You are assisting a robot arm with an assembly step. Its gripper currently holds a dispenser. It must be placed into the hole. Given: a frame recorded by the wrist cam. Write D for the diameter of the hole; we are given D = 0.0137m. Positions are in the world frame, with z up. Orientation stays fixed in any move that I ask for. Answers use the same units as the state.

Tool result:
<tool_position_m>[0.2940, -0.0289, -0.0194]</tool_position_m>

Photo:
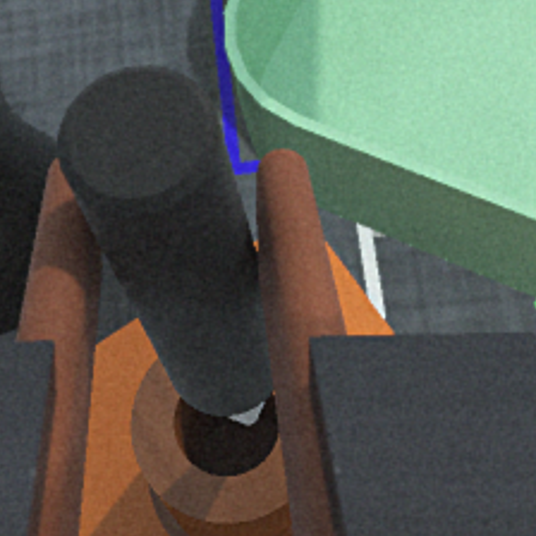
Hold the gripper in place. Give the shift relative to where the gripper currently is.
[0.0000, 0.0000, 0.0000]
